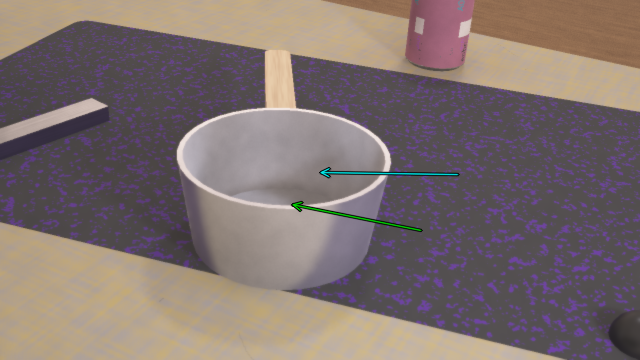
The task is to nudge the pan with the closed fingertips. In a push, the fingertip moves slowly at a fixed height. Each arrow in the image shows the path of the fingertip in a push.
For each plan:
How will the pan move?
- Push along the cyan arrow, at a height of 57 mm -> It slides, and turns clockwise by about 15° (seen from above).
